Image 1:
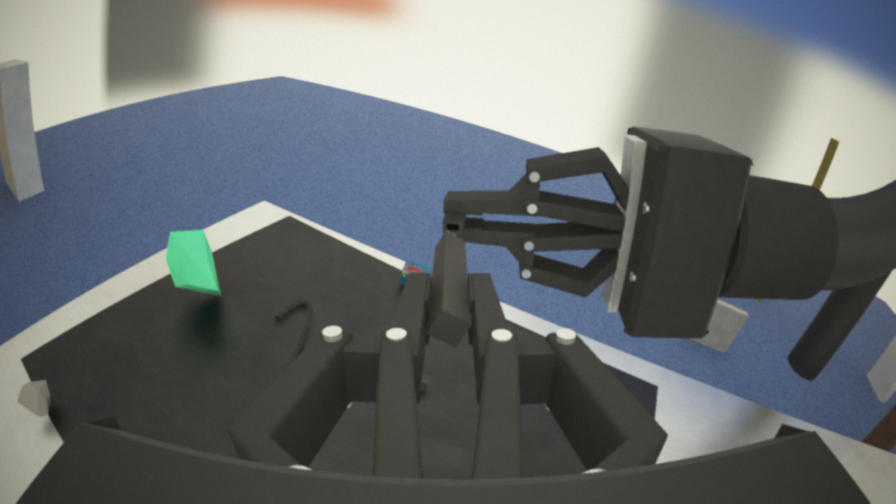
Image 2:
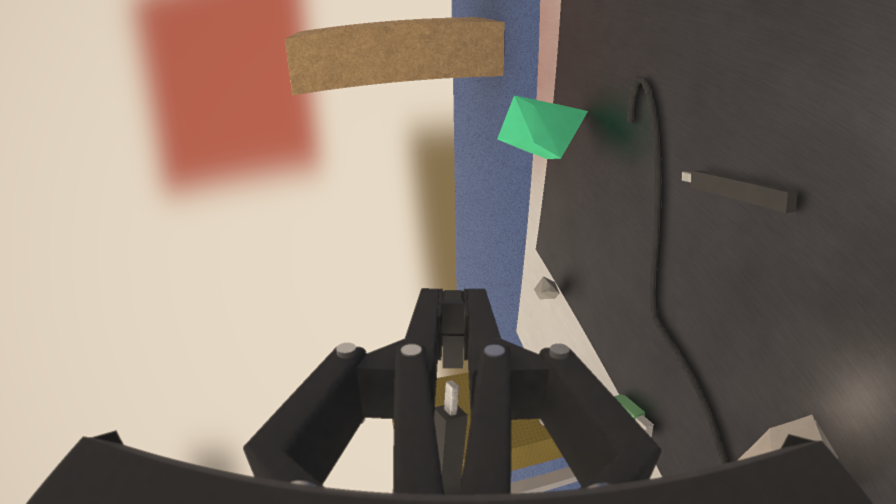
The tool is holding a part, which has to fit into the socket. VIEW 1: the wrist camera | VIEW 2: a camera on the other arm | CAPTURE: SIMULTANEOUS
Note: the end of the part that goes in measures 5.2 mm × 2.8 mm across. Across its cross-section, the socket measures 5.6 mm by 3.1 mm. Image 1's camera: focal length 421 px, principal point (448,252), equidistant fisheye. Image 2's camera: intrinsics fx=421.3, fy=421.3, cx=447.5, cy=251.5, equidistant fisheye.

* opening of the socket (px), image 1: (452,227)
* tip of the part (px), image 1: (450,235)
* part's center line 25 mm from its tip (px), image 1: (449,256)
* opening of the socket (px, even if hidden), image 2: (452,360)
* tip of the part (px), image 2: (452,384)
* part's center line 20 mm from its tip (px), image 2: (448,431)
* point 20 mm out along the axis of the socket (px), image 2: (452,407)
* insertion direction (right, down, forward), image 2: [0.00, -0.95, -0.31]
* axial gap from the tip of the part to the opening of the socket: 9.6 mm
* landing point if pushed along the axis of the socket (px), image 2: (452,360)
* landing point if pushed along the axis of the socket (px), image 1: (452,227)
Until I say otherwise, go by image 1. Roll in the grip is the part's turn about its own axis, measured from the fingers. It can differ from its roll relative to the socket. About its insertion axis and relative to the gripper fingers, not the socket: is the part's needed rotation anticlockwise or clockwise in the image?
anticlockwise
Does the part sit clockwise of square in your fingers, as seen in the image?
Yes
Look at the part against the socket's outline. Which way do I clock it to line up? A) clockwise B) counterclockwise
B
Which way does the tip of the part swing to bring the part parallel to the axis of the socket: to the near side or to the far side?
near side
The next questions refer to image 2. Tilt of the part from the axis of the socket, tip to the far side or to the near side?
far side
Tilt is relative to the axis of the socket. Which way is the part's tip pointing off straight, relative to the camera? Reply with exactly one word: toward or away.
away
